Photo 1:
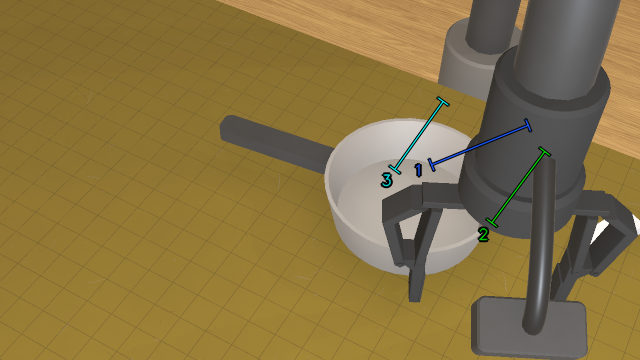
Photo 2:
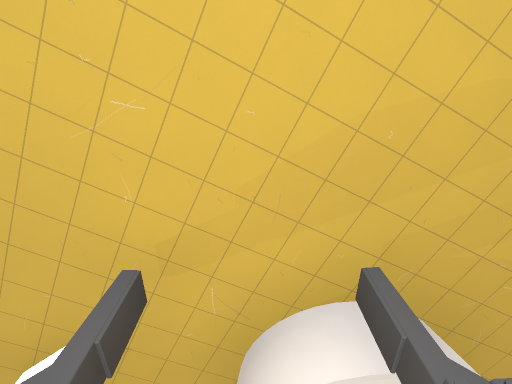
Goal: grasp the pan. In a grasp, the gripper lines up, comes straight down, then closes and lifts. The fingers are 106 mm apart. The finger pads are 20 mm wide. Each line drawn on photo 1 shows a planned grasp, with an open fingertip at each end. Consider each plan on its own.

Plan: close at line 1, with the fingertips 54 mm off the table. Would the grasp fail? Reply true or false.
true

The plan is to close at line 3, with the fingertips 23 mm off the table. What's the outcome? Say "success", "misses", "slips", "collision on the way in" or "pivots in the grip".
pivots in the grip
